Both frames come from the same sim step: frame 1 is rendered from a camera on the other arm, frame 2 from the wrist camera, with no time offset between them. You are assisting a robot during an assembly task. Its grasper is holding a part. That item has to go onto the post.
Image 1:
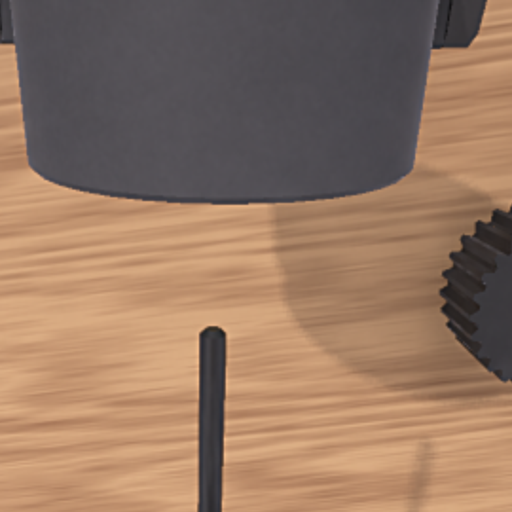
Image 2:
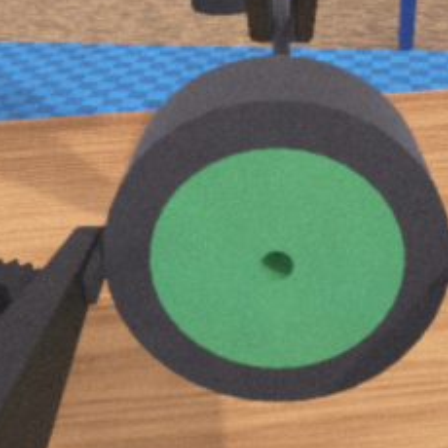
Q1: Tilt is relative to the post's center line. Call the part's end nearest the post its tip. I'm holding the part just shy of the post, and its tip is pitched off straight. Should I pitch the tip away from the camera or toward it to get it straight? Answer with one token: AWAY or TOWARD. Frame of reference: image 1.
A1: TOWARD

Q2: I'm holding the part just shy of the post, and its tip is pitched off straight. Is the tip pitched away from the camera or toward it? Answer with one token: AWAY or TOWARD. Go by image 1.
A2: AWAY

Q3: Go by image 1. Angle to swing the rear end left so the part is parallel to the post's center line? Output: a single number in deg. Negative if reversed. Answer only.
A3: 0

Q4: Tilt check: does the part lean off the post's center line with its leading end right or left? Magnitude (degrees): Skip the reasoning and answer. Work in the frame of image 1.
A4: 0°

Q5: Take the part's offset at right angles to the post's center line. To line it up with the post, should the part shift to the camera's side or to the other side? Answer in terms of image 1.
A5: the camera's side

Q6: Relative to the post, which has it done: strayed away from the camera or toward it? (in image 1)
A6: away
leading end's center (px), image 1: (219, 163)
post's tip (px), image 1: (213, 328)
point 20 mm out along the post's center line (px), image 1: (216, 154)
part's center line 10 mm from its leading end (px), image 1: (221, 75)
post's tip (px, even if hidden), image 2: (281, 80)
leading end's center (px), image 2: (277, 197)
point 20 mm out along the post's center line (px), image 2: (280, 126)
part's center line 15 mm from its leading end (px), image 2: (276, 242)
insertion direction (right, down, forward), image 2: [0.02, -0.47, 0.88]
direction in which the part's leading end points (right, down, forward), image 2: [0.02, -0.43, 0.90]
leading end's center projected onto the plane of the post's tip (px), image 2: (277, 151)
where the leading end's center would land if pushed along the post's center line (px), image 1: (217, 297)

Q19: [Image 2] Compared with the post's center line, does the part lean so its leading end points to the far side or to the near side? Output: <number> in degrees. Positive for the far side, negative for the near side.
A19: 3

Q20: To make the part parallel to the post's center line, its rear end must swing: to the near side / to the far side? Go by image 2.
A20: far side

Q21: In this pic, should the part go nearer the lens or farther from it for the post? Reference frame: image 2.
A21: Nearer
